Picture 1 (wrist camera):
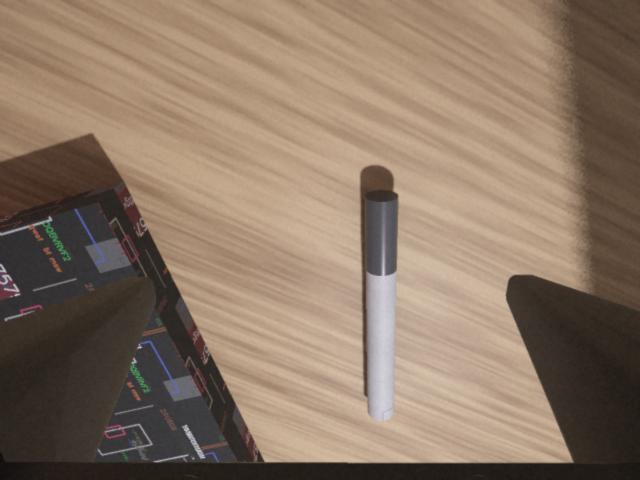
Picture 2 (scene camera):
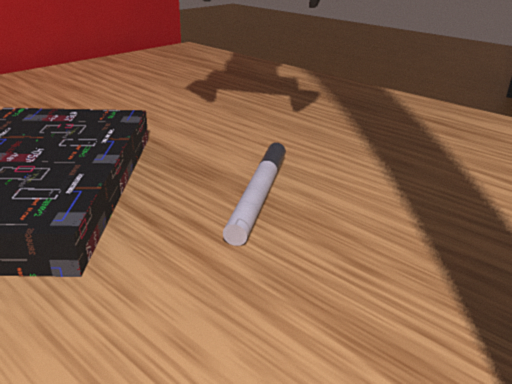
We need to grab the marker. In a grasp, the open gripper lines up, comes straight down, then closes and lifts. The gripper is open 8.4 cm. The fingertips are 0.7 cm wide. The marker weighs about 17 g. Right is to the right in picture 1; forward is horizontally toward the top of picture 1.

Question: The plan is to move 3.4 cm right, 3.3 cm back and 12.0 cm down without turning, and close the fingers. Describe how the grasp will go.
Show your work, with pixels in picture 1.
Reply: Open fingertips: (311, 217) and (481, 216)
Their height above the table: 0.6 cm
Way in: clear.
The fingers overlap it by 1.0 cm from their tips.
Width at the pads: 1.6 cm
Once gripped, the pads press on it head-on.
Weight: about 17 g
Center of mass: (381, 315), 5.8 cm horizontally from the middle of where it's gripped
The pads can hold that.
Answer: It's held firmly, and lifts cleanly.

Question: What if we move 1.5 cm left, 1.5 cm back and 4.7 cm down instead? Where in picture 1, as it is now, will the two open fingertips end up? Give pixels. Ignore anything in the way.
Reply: (163, 253) and (407, 251)

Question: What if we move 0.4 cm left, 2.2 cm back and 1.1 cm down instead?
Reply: (164, 335) and (465, 334)
